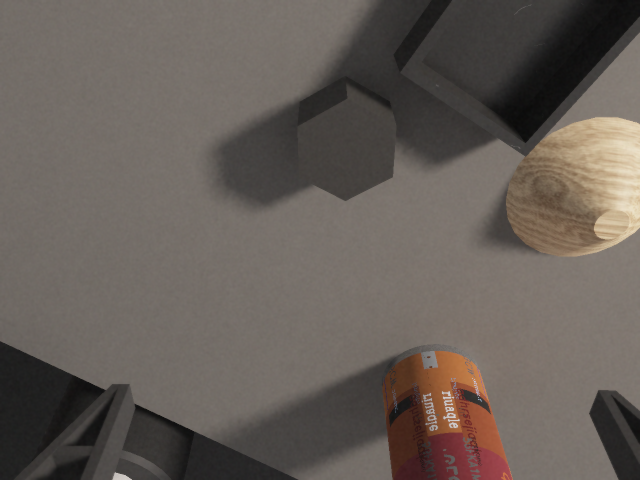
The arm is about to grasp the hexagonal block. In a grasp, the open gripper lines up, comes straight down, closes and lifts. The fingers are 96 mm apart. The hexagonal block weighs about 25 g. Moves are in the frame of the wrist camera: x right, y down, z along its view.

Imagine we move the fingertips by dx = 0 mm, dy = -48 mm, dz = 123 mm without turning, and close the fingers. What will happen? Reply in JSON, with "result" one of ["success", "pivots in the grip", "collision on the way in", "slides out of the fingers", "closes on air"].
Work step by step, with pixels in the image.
Open fingertips: (227, 203) and (456, 206)
Their height above the table: 11 mm
Way in: clear.
Between the pads: nothing. They close 6 mm to the side of it.
Answer: {"result": "closes on air"}
